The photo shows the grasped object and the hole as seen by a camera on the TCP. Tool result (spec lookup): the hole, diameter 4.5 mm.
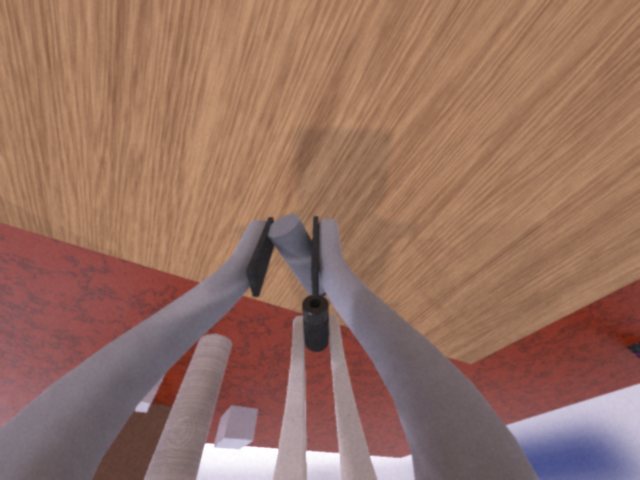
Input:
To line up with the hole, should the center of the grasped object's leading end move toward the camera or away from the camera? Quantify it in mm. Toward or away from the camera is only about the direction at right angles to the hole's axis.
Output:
Away, 3 mm

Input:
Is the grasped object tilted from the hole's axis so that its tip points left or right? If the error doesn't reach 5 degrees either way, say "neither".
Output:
Right

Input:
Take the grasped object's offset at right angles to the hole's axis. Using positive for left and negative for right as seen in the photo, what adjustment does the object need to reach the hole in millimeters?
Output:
+3 mm

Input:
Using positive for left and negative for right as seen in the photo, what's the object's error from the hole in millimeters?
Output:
-3 mm

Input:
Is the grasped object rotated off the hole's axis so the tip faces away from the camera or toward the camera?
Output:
Away

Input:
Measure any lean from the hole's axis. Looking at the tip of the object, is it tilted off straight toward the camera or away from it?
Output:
Away

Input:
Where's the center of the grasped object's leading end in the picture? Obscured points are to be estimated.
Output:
[324, 292]

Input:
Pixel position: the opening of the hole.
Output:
[315, 303]

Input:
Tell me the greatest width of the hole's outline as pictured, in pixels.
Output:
12 px

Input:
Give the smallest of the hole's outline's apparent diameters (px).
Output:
9 px

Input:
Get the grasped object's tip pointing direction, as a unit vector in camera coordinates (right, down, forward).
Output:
[0.38, 0.73, 0.57]

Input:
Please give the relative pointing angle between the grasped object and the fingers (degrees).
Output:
86 degrees

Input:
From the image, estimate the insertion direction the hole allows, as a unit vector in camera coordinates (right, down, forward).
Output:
[0.02, 0.85, 0.53]

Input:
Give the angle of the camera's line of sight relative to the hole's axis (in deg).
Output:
42 degrees

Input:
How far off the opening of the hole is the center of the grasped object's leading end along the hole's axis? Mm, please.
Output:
9 mm

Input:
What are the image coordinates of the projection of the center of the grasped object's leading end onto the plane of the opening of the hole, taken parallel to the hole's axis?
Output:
[324, 309]
